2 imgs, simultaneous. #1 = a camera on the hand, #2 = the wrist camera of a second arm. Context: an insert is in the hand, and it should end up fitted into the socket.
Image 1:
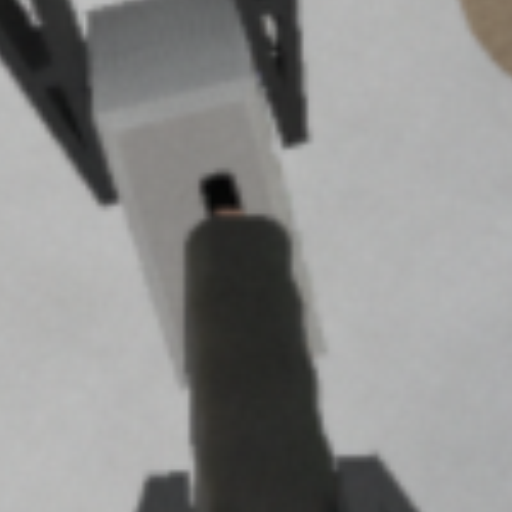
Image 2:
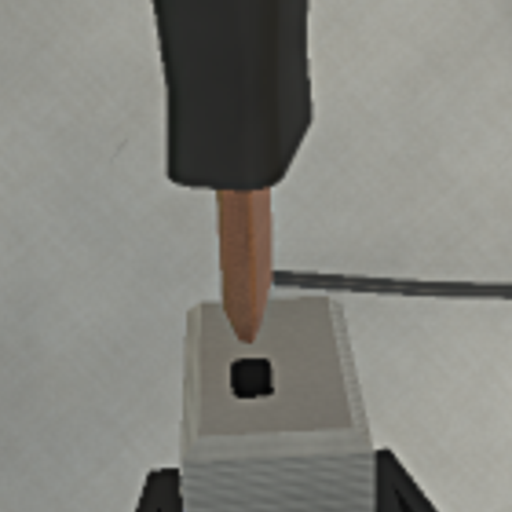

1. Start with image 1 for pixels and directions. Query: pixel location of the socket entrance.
(224, 209)
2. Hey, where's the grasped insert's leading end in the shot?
(227, 231)
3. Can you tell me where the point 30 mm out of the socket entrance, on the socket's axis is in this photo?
(252, 366)
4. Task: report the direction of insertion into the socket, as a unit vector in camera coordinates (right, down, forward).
[-0.14, -0.54, 0.83]
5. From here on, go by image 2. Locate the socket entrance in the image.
(251, 377)
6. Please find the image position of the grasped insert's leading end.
(250, 332)
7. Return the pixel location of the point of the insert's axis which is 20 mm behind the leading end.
(241, 133)
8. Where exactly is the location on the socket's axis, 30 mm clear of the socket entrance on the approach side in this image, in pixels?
(235, 62)
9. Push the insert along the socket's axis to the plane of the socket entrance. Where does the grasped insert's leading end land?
(252, 377)
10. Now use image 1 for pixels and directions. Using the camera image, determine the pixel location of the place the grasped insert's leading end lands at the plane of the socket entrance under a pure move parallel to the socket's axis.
(223, 209)
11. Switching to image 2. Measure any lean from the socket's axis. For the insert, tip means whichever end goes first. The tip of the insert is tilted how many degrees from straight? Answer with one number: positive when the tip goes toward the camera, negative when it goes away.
-8°
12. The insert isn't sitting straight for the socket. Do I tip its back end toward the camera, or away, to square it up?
Away
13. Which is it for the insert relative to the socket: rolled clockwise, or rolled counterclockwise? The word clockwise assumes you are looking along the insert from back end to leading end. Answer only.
Clockwise
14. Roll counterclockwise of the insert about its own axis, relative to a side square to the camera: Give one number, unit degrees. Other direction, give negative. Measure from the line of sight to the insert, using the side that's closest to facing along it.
-14
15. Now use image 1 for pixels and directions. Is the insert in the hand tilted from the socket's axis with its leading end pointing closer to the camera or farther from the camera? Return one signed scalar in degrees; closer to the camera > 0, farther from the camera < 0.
-8
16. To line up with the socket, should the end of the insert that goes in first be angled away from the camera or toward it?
toward
